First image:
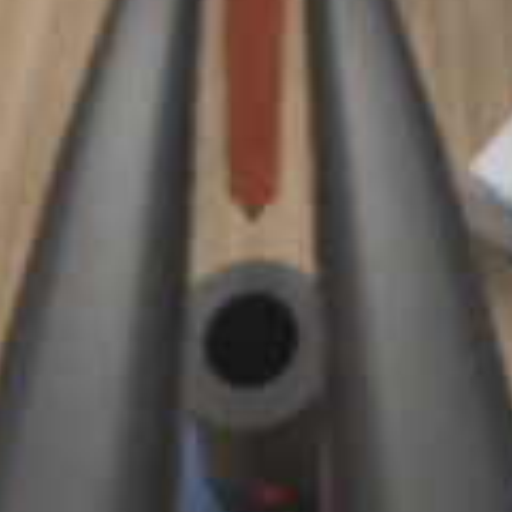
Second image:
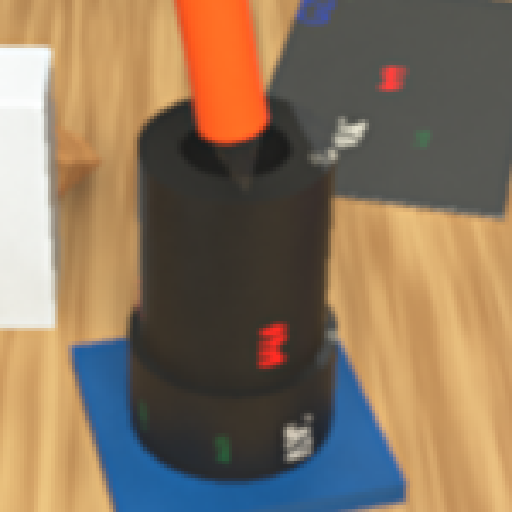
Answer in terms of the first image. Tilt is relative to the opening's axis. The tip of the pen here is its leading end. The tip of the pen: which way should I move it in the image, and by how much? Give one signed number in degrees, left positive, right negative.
-9°
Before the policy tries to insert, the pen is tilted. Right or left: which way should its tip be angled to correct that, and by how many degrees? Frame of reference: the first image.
Right, 9 degrees
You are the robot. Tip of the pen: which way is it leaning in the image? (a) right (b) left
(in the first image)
b
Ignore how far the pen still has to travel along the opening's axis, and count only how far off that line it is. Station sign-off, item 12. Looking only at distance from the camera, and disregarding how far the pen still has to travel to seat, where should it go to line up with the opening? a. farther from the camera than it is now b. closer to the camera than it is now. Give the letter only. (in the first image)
b
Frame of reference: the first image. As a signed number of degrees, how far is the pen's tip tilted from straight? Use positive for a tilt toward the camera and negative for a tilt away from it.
-3°
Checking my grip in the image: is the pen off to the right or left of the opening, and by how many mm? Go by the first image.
Right, 6.4 mm
